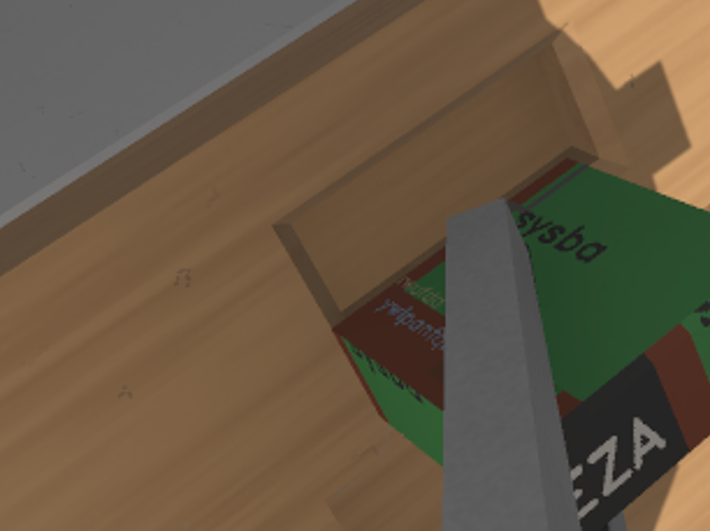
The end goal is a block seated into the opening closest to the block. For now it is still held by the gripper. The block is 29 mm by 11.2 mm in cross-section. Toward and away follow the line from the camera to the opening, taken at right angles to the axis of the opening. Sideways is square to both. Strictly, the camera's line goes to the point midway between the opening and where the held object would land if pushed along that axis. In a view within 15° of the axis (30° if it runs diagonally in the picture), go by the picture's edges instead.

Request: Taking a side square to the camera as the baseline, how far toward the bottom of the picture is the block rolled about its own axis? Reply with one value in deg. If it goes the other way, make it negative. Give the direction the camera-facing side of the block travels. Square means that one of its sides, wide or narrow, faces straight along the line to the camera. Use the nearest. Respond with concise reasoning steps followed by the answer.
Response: Across its leading end, its midline runs from (359, 365) to (573, 205)
Square to the camera, that would run from (401, 405) to (538, 161)
So it's rolled about 29° toward the top of the picture
Answer: -29
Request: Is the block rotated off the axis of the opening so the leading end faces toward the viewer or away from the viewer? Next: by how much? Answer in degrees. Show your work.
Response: If it were straight, the block would be seen about 37° from end-on
It's seen about 37° from end-on
Its tail end leans 37 - 37 = 0°
Answer: 0°
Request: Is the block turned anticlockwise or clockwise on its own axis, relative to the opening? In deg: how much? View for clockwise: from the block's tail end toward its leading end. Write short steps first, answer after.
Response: Across its leading end, its midline runs from (359, 365) to (573, 205)
Matched to the opening, that would run from (360, 367) to (573, 203)
So it's rolled about 1° clockwise
Answer: Clockwise, 1°
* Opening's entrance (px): (464, 194)
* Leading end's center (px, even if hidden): (470, 282)
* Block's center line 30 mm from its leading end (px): (666, 393)
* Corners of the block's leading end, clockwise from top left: (338, 327), (558, 167), (589, 241), (379, 401)
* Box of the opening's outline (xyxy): [298, 47, 610, 344]
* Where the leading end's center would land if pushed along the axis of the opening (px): (447, 267)
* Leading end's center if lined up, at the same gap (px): (488, 207)
